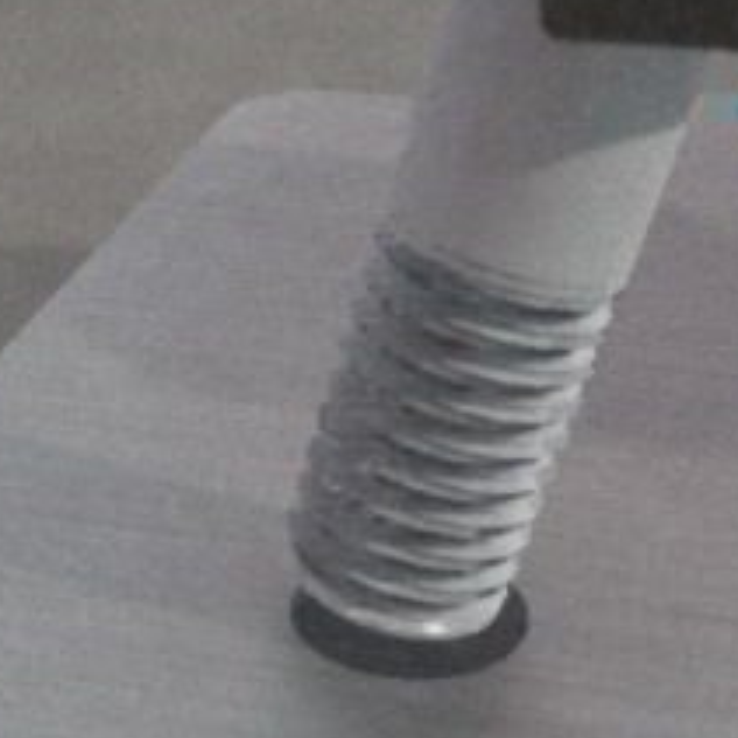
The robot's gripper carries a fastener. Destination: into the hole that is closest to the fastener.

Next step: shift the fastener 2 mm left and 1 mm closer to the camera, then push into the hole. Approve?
No. That move goes the wrong way. Swing the fastener's upper end 14° left, pivoting on its tip. Move the fastener 2 mm right and 1 mm closer to the camera. Then guide it straight in.
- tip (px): (389, 577)
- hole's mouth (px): (409, 610)
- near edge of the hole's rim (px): (406, 679)
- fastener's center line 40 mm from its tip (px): (544, 127)
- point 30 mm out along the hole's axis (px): (427, 279)
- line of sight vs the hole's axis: 57°
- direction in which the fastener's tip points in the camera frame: [-0.25, 0.83, 0.49]
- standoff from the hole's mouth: 2 mm
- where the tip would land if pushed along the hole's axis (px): (388, 600)
